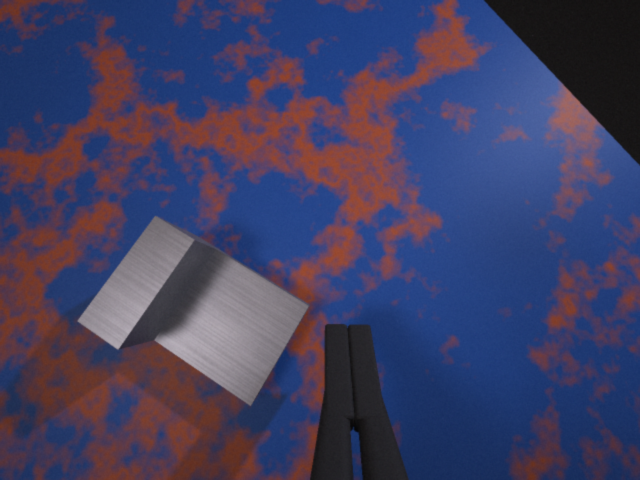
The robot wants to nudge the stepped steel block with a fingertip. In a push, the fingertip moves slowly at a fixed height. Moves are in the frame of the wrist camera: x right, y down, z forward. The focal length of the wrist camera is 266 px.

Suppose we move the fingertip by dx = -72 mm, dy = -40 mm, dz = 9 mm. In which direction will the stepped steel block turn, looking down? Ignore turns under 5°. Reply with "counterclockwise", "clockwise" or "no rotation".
counterclockwise

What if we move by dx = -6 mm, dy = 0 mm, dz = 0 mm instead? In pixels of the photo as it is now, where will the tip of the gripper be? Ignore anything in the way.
(331, 332)

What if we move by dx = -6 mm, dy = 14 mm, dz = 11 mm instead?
(331, 353)

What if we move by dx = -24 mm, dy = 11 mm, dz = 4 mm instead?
(290, 352)

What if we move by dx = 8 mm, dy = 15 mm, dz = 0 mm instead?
(365, 366)
